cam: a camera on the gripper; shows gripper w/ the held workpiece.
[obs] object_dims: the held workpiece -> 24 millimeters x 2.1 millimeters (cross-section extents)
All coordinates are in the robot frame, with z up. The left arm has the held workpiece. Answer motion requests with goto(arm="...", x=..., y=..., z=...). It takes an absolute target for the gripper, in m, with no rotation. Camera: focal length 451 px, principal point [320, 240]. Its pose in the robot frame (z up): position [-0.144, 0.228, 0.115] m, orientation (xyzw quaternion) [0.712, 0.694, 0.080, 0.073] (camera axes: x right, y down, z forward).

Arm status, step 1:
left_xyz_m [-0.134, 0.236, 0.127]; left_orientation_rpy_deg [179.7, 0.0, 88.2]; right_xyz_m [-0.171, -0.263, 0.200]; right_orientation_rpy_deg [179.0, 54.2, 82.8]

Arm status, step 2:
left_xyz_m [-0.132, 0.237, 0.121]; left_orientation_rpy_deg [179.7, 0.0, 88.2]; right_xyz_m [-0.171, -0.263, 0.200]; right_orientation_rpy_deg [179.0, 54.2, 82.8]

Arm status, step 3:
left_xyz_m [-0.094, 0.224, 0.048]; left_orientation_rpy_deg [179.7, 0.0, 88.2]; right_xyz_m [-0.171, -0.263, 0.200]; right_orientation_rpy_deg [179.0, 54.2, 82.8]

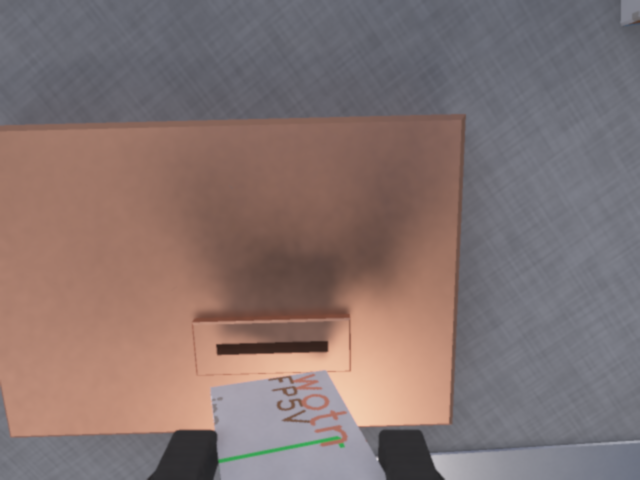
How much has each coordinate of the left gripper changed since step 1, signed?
[0.040, -0.012, -0.079]
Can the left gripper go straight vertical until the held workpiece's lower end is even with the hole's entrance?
goto(arm="left", x=-0.094, y=0.224, z=0.041)
